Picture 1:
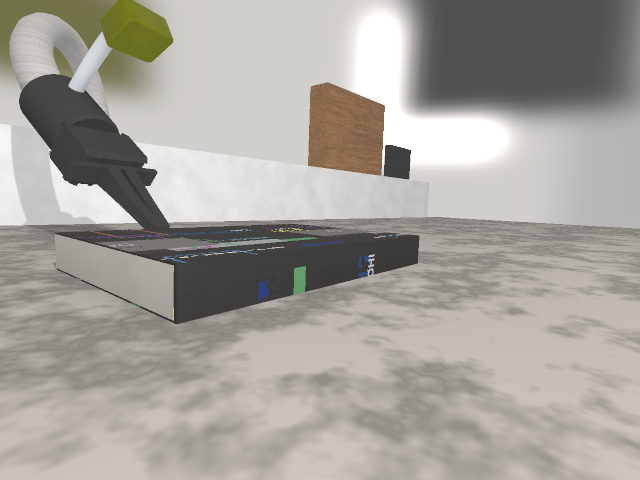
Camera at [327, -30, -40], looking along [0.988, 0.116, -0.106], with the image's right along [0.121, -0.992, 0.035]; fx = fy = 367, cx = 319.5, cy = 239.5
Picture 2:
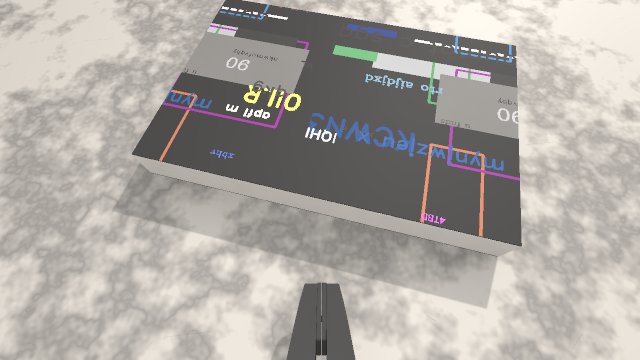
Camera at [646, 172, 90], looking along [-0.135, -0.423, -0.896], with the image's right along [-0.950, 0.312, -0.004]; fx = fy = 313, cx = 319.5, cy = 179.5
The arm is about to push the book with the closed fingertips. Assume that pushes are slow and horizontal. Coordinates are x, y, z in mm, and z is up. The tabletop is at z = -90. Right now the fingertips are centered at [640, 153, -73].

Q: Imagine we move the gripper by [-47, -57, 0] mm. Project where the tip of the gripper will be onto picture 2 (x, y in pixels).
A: [367, 167]

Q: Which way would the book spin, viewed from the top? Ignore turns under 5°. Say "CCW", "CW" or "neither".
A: CCW
